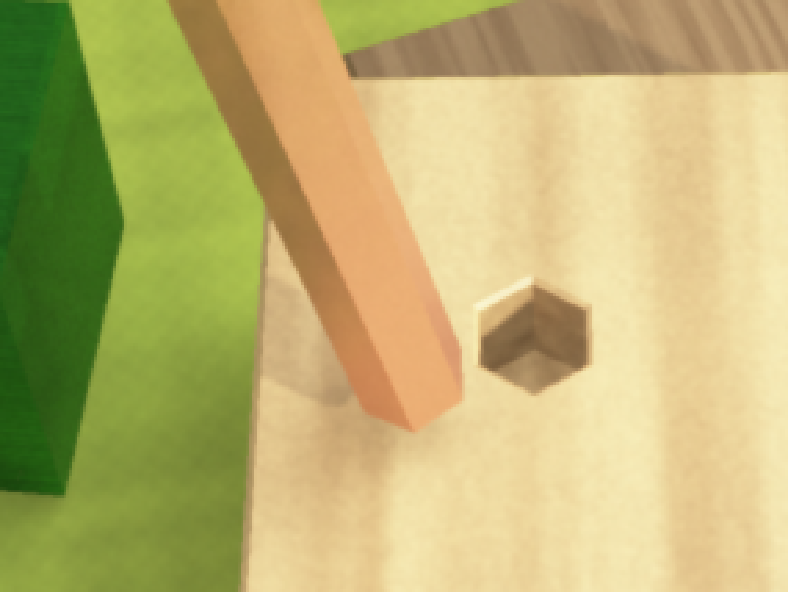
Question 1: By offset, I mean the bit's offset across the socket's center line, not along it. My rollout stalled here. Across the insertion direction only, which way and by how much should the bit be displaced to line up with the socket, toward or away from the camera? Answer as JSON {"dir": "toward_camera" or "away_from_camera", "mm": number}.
{"dir": "away_from_camera", "mm": 4.7}
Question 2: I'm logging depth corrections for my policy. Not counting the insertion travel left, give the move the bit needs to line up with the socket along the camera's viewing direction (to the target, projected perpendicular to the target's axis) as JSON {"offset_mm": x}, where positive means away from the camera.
{"offset_mm": 4.7}
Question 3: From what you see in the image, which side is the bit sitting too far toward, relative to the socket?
The left
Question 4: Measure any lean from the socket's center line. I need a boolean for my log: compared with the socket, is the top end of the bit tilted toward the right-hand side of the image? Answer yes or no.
no
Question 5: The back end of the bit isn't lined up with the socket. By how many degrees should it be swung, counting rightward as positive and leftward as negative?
+9°
